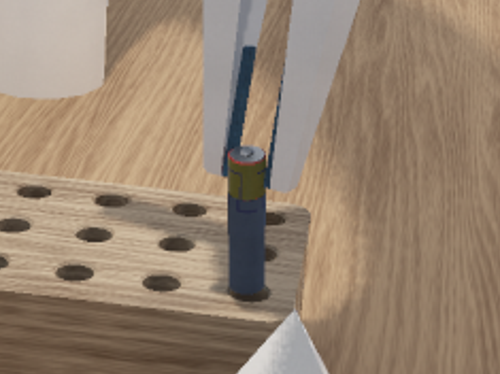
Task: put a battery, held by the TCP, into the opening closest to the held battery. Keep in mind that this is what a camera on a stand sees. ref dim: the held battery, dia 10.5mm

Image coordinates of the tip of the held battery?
(246, 284)
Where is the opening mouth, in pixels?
(249, 291)
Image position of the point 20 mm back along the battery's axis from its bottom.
(246, 227)
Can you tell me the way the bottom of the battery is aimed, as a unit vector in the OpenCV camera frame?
[-0.01, 0.85, 0.53]
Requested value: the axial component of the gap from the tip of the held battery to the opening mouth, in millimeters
2
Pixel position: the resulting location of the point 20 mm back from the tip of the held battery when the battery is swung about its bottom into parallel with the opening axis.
(251, 222)
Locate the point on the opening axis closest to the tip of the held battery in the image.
(249, 285)
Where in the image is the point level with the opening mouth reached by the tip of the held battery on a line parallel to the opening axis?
(246, 290)
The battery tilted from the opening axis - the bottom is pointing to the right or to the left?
Right
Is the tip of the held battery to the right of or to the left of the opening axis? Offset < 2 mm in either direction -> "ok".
ok
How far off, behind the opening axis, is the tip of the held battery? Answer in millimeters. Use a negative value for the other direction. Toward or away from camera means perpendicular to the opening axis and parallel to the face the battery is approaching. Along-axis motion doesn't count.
0
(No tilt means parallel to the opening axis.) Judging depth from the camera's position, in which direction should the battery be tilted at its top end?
Away from the camera's position
